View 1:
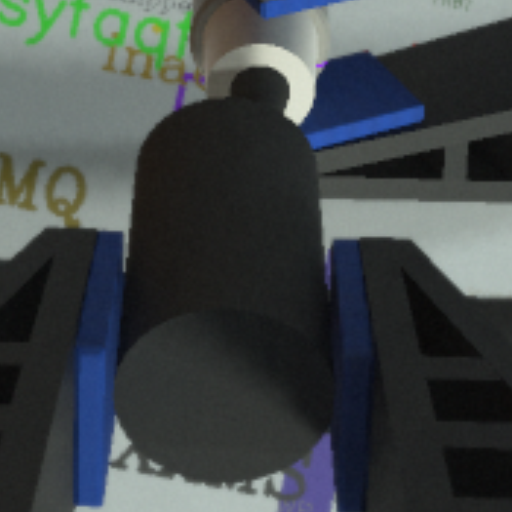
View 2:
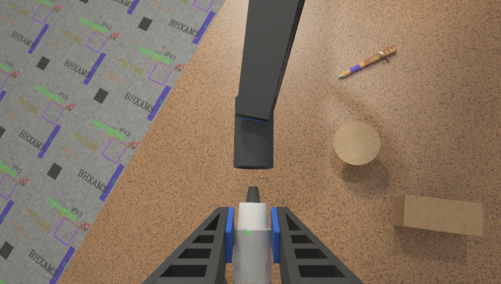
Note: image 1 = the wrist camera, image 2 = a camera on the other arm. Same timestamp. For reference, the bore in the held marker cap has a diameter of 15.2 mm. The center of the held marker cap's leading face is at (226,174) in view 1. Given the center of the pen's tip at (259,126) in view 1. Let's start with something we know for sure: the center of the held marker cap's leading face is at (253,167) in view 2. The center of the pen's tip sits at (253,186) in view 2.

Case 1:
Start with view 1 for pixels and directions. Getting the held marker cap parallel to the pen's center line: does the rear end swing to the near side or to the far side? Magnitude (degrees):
0.2° to the far side
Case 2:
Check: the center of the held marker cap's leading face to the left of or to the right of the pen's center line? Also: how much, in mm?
3 mm left
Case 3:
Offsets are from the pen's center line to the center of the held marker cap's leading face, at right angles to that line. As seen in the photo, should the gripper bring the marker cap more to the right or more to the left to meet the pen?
It should bring it more to the right.
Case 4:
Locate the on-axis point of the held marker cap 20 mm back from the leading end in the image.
(225,295)
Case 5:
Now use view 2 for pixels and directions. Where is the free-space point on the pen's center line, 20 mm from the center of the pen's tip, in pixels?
(253,143)
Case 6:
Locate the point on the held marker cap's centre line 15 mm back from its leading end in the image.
(253,136)
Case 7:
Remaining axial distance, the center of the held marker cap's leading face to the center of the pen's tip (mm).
9 mm
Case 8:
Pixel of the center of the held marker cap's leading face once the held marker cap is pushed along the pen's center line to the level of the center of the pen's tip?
(253,186)
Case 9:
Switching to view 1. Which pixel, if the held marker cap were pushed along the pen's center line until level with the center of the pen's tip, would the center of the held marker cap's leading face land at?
(228,127)
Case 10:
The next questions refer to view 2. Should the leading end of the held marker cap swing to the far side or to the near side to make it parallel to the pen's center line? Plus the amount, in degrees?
0.7° to the near side
